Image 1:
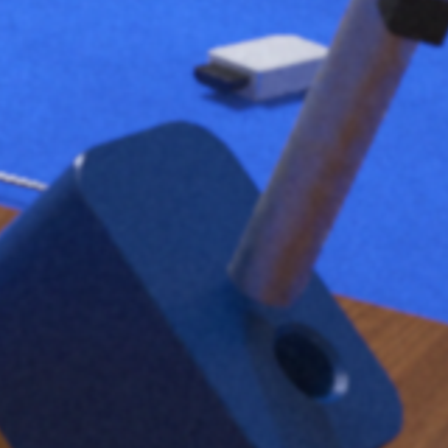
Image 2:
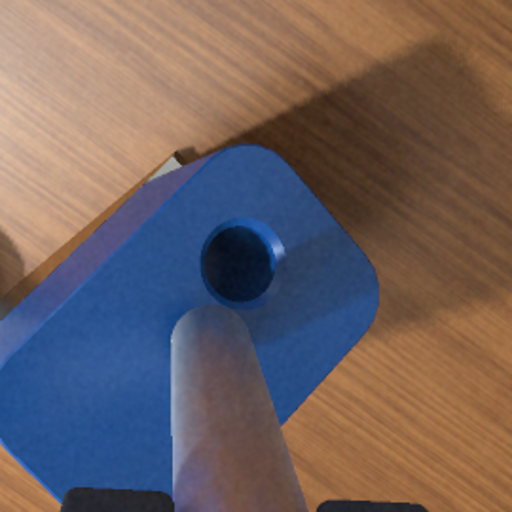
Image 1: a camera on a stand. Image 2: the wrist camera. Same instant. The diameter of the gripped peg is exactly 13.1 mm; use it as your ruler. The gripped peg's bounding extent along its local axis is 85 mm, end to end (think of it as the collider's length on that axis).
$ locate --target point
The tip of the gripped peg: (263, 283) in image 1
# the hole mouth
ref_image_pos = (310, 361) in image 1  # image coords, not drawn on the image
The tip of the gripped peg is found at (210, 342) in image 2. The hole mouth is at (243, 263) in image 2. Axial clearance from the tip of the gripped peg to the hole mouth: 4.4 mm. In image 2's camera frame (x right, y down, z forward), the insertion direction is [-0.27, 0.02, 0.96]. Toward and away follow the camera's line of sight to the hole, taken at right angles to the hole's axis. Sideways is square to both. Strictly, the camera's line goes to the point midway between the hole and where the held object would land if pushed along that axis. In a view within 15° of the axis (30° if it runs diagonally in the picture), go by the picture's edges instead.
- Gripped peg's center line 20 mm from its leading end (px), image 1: (308, 186)
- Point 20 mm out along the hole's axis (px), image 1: (384, 299)
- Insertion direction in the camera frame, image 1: [-0.60, 0.51, 0.62]
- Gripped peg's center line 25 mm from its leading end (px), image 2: (220, 401)
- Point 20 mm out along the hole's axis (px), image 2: (296, 261)
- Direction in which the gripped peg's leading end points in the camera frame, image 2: [0.03, -0.22, 0.98]
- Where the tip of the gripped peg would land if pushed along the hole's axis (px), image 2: (201, 340)
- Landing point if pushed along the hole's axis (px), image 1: (248, 297)
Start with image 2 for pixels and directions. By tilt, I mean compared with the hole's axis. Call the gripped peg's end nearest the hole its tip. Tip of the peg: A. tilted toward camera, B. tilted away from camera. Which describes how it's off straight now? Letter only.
B
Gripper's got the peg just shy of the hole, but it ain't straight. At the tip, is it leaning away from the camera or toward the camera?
Away
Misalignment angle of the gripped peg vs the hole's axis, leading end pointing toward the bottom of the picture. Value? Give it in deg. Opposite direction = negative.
-15
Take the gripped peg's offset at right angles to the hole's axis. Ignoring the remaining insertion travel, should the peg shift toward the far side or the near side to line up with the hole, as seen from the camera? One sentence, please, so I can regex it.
It should shift toward the far side.
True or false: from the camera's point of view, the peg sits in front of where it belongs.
True
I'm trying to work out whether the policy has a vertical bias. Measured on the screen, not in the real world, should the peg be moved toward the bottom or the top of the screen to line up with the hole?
Top
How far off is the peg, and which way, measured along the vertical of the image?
14 mm toward the bottom
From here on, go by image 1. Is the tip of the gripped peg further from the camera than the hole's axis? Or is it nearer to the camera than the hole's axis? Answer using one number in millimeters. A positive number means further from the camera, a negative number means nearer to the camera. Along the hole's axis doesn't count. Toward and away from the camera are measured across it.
-2
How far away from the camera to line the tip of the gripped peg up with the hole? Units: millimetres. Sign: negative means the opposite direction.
2
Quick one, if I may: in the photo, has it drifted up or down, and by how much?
Up, 15 mm
